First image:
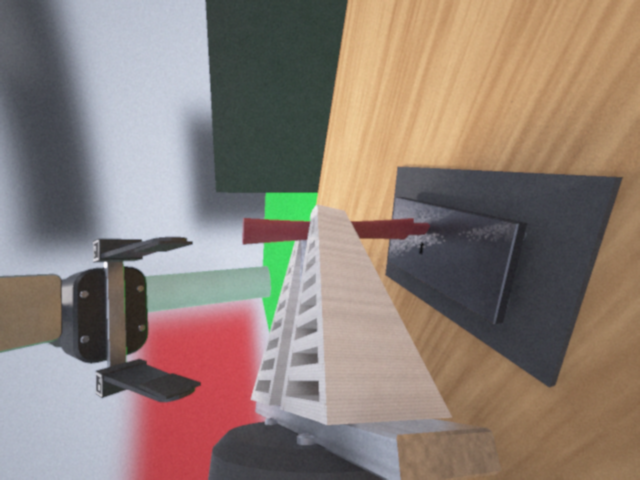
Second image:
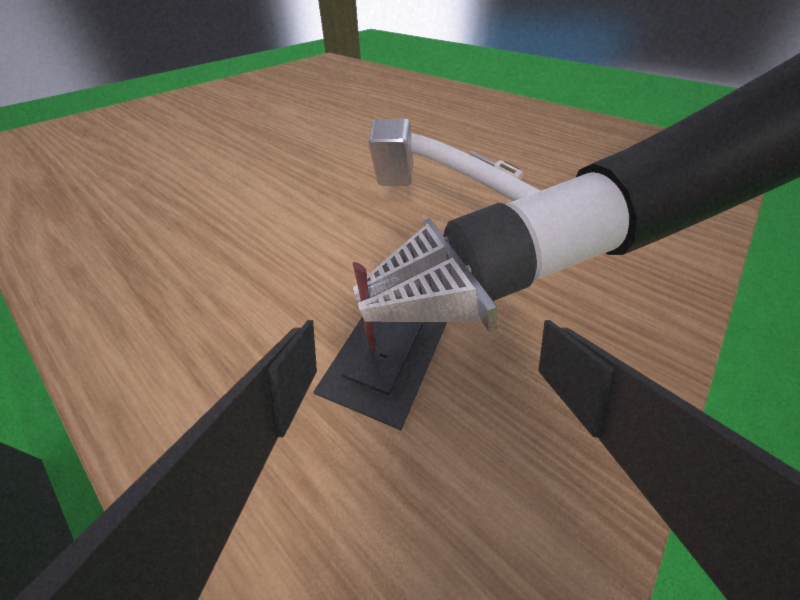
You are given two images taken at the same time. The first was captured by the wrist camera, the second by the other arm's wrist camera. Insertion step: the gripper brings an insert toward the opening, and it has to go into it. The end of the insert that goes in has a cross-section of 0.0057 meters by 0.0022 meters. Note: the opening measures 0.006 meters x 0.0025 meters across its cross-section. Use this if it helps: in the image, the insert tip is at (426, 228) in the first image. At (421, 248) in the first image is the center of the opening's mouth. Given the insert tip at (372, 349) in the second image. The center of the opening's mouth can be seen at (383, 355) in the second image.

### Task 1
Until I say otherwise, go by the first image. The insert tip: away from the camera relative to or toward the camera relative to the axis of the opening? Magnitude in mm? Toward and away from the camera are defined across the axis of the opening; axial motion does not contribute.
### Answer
Toward, 4.9 mm
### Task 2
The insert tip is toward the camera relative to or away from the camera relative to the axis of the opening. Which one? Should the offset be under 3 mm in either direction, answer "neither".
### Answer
Toward
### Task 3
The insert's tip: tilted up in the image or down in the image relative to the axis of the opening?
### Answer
Down
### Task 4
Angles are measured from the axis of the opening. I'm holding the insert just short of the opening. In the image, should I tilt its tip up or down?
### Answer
Up
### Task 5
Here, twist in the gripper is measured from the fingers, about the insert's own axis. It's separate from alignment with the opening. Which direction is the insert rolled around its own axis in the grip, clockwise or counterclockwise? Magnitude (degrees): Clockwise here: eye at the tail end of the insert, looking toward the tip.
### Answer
Can't tell exactly from this view: probably between 10 deg counterclockwise and 40 deg counterclockwise. A closer look or another angle would help.
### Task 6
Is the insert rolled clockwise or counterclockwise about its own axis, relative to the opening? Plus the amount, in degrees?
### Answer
Hard to tell from this view: probably between 45 deg clockwise and 15 deg clockwise. I'd look again from closer, or from another side.
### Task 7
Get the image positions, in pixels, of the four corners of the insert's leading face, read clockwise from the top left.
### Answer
(427, 222), (430, 225), (425, 235), (422, 232)
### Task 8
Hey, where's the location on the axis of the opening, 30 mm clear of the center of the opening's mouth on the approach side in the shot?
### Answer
(366, 252)
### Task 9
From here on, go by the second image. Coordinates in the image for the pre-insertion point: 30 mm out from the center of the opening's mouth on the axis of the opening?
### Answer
(381, 331)
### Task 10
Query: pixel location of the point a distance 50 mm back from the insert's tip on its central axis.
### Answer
(365, 304)
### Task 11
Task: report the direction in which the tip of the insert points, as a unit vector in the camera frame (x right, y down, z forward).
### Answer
[0.03, 0.69, 0.73]
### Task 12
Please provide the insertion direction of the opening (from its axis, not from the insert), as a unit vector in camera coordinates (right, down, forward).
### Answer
[0.01, 0.68, 0.73]
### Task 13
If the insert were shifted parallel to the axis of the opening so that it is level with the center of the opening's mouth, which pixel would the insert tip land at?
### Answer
(372, 349)
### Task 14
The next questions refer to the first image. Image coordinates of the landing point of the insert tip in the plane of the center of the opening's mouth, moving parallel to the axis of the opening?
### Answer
(427, 228)
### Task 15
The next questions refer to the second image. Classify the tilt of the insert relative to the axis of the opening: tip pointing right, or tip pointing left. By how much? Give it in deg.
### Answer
Right, 1 deg
